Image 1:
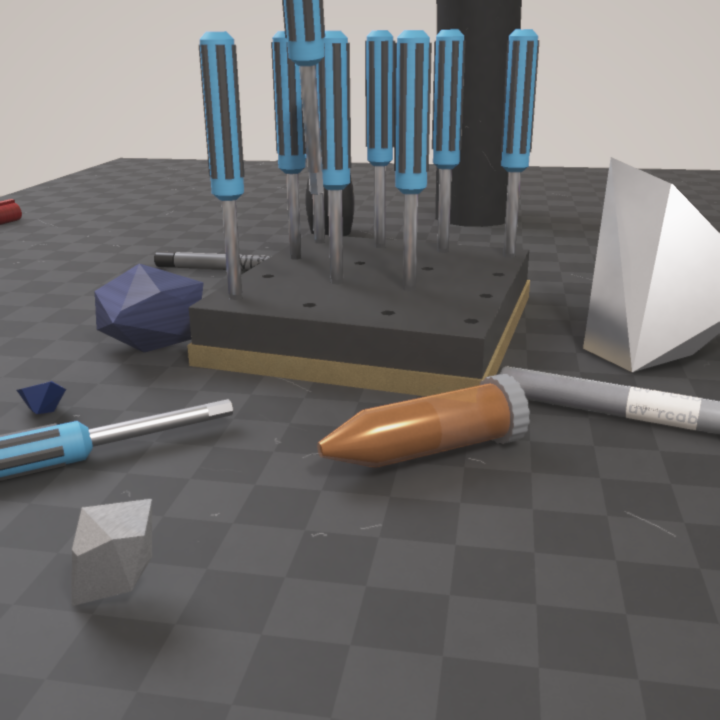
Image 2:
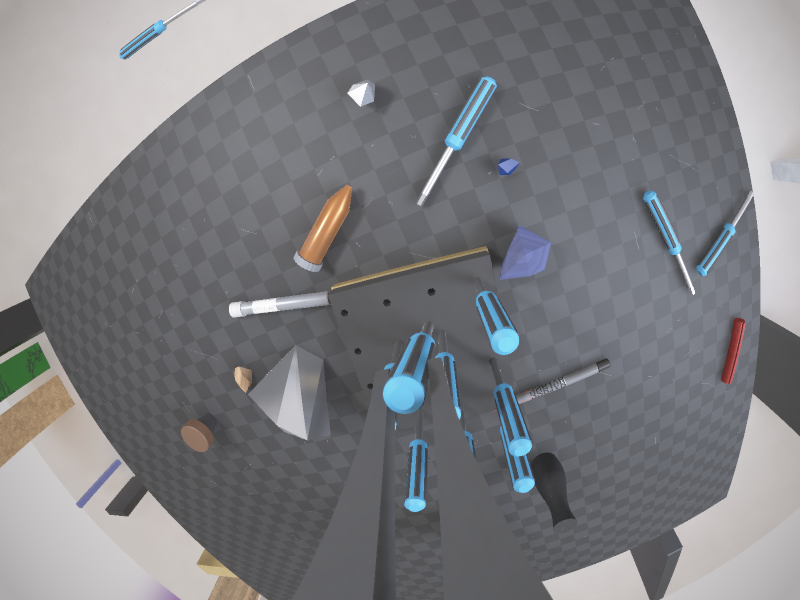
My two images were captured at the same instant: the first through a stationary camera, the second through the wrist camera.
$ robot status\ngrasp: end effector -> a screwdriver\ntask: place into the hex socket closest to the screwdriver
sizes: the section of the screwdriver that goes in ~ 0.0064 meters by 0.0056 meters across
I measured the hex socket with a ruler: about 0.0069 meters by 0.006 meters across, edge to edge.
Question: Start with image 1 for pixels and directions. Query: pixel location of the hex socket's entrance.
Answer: (309, 305)
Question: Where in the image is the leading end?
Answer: (316, 192)
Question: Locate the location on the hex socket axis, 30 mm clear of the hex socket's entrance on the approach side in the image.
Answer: (307, 240)
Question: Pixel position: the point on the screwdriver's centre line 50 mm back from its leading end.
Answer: (307, 73)
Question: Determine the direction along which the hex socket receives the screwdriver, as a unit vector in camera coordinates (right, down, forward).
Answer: [0.01, 0.92, 0.39]
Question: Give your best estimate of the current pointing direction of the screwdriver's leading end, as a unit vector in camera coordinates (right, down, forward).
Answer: [0.04, 0.83, 0.56]
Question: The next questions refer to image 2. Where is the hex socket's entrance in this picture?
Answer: (431, 292)
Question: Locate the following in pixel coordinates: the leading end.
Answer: (429, 323)
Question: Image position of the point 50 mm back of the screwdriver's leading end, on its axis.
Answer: (422, 342)
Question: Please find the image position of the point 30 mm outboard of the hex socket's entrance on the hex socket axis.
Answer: (431, 304)
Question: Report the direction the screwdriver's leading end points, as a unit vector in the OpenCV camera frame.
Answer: [0.16, -0.14, 0.98]
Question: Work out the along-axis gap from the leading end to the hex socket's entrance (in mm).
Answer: 50.0 mm
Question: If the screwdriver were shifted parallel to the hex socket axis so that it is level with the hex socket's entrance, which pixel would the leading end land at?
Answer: (429, 299)
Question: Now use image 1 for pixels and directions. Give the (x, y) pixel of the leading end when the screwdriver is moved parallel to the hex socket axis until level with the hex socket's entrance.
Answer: (319, 301)
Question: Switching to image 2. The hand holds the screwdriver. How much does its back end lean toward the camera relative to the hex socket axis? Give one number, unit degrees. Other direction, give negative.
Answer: 10.3
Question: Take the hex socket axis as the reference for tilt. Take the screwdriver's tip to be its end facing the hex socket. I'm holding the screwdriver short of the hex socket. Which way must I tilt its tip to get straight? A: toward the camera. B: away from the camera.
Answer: A
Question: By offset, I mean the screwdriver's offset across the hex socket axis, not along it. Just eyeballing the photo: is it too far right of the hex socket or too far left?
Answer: It's too far left.
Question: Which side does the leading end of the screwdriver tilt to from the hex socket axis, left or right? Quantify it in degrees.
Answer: Right, 4.2 deg
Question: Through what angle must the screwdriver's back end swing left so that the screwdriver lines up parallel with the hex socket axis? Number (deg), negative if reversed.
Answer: -4.2
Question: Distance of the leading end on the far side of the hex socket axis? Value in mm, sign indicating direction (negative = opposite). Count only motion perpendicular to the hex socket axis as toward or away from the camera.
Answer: 6.1
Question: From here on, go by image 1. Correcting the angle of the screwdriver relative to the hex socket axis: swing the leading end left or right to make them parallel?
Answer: Left
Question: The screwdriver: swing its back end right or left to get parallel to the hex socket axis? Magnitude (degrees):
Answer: Right, 2.5 deg
